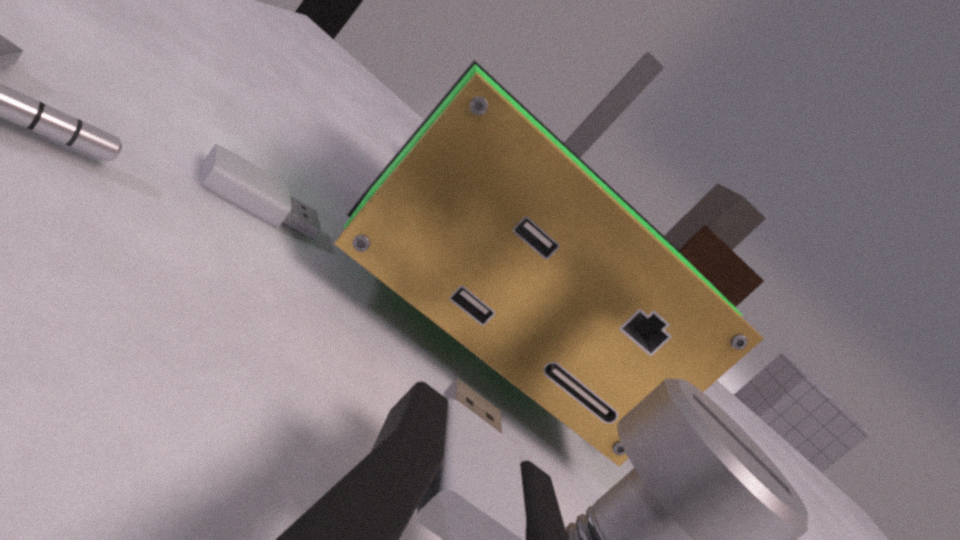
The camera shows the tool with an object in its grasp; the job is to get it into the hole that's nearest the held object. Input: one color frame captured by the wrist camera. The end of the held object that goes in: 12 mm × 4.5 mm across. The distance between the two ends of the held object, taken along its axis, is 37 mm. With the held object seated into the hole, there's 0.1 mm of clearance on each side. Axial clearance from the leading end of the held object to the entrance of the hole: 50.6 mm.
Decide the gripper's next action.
It's lined up and straight, so guide it straight in.
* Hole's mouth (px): [472, 305]
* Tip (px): [472, 401]
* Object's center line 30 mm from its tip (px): [471, 501]
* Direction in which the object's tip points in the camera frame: [-0.01, -0.34, 0.94]
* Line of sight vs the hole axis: 23 degrees
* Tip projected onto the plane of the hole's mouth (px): [472, 305]
